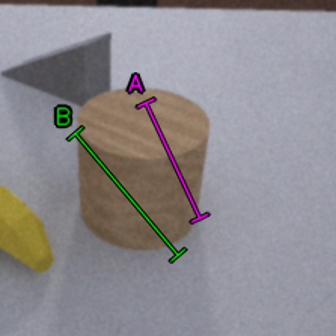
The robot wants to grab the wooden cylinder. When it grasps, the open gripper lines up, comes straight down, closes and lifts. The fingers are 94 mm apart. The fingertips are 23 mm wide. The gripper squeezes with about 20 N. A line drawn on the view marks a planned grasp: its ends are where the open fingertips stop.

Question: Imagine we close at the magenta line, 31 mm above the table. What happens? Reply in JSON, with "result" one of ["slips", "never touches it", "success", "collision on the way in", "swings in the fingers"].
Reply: {"result": "success"}
